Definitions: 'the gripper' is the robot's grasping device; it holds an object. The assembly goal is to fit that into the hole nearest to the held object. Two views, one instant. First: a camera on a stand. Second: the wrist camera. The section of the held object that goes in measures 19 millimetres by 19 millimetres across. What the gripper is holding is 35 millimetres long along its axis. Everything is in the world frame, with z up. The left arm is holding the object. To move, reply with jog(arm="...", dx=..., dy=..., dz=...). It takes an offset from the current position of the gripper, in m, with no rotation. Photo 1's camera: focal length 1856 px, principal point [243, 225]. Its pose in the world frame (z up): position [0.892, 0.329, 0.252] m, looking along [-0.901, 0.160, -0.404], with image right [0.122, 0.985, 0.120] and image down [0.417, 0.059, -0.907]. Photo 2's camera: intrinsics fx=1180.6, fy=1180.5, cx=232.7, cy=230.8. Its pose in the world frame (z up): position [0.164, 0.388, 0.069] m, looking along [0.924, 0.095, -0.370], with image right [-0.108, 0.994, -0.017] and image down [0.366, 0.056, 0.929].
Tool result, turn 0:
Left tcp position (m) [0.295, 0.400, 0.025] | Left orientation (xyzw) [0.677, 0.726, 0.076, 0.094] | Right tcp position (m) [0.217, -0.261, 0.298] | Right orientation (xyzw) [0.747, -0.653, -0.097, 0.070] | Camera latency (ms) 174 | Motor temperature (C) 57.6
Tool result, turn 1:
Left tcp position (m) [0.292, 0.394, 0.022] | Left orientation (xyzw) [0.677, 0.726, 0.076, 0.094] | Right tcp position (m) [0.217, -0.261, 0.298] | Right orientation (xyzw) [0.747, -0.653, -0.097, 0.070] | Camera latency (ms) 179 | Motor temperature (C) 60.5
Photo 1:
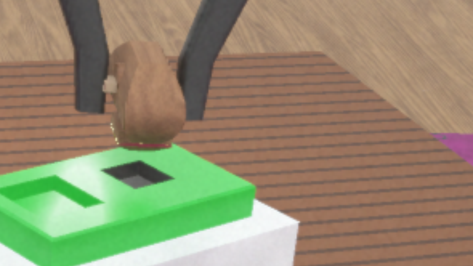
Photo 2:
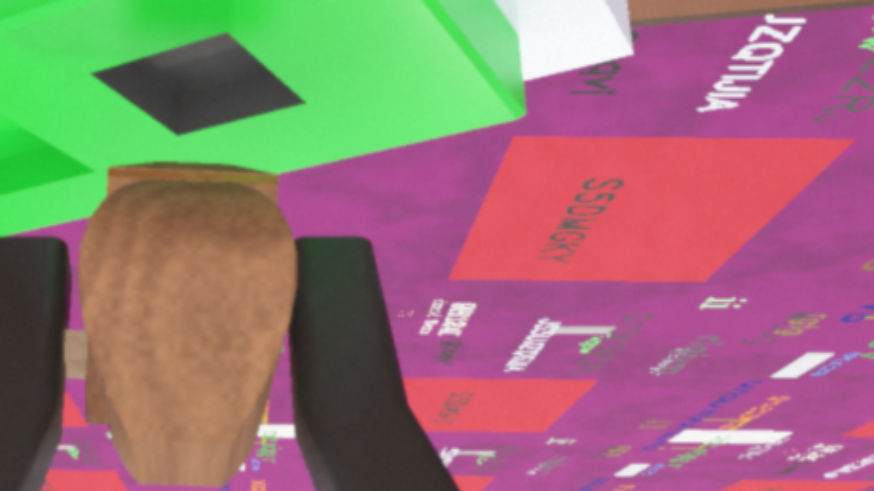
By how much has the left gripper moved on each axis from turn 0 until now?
[-0.003, -0.006, -0.003]
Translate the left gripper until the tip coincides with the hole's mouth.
jog(arm="left", dx=-0.002, dy=0.000, dz=-0.011)
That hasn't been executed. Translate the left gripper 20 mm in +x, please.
jog(arm="left", dx=0.020, dy=0.000, dz=0.000)
